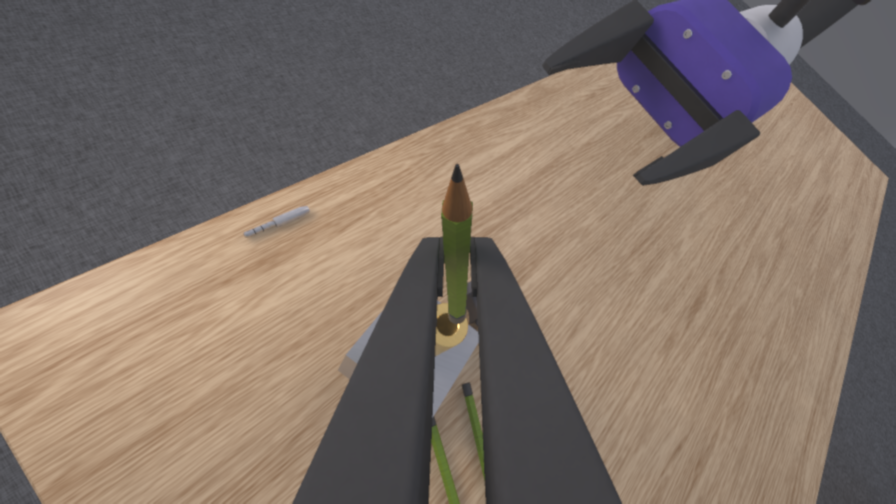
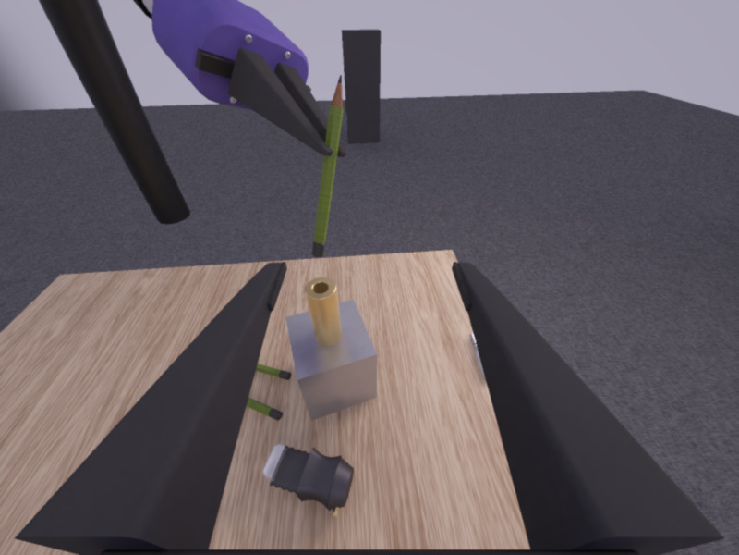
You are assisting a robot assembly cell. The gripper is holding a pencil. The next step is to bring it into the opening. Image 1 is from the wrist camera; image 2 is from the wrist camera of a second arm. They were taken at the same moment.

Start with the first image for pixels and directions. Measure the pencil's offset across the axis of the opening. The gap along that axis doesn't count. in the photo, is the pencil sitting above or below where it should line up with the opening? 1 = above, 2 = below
2
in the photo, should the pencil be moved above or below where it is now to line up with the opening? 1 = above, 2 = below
1
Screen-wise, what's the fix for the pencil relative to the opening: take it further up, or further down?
Take it further up on the screen.
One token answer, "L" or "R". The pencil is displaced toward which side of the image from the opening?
L
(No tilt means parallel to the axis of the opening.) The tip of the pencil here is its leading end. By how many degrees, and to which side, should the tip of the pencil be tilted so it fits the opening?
20° to the left
